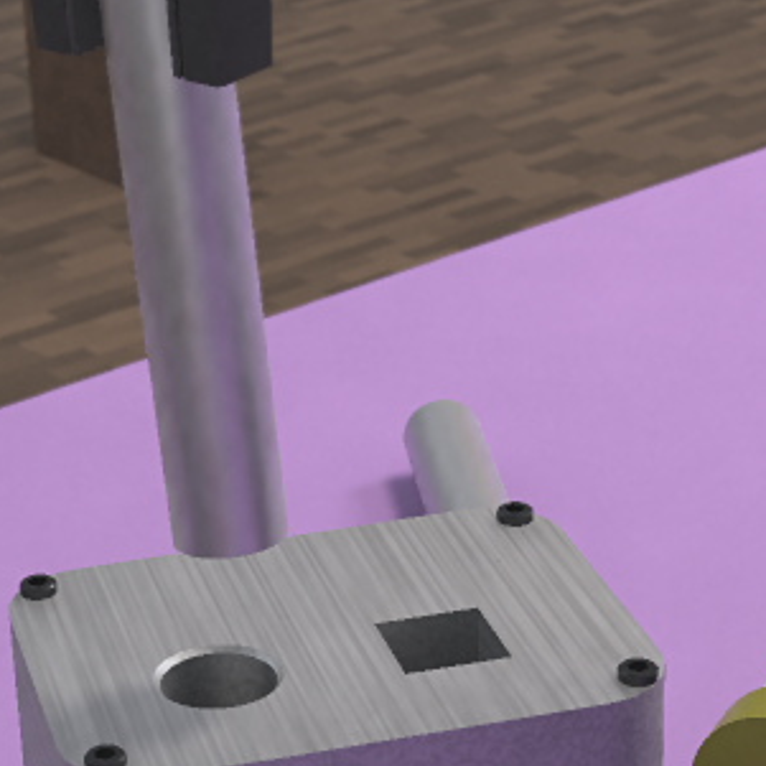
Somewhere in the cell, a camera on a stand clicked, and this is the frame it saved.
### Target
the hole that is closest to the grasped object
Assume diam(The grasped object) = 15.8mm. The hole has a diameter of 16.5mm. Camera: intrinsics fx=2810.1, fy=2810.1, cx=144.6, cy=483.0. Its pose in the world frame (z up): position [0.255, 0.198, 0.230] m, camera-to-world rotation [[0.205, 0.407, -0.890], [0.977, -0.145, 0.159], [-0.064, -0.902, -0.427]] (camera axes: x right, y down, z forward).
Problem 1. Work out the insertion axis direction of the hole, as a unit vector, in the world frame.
[0.00, 0.00, -1.00]
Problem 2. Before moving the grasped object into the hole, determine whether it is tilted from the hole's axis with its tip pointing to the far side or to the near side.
near side
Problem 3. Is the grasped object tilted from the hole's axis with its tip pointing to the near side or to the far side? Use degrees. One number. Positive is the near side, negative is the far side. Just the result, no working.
4
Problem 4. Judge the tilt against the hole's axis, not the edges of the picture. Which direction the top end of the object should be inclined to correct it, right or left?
It should be inclined to the right.
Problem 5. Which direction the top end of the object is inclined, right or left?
It is inclined to the left.
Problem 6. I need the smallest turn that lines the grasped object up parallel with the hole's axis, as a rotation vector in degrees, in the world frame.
[-3, 5, 0]
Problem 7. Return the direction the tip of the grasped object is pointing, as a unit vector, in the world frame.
[0.09, 0.05, -1.00]
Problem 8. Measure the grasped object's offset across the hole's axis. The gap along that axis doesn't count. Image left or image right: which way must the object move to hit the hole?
Image left
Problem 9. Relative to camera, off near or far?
Near
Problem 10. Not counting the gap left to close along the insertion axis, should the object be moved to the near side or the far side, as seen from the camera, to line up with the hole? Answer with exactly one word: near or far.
far
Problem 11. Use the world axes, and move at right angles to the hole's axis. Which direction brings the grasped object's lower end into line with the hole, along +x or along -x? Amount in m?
-x, 0.0035 m
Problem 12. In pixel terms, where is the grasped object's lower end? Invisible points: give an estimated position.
x=230, y=535
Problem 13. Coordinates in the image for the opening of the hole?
x=218, y=676
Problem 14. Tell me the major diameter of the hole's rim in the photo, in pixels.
118 px
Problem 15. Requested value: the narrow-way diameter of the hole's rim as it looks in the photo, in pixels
58 px
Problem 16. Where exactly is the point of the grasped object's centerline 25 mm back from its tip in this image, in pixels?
x=208, y=360
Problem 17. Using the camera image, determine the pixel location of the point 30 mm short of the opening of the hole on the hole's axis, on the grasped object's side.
x=206, y=481
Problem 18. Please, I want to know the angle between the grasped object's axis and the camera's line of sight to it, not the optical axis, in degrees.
68 deg
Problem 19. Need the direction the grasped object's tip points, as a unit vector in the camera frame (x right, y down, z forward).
[0.13, 0.93, 0.36]
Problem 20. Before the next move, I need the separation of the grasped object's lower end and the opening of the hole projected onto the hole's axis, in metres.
0.0232 m
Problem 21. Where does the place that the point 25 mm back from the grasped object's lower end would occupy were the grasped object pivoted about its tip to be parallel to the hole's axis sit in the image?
x=221, y=364
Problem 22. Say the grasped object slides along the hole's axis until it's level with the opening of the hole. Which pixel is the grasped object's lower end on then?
x=239, y=685
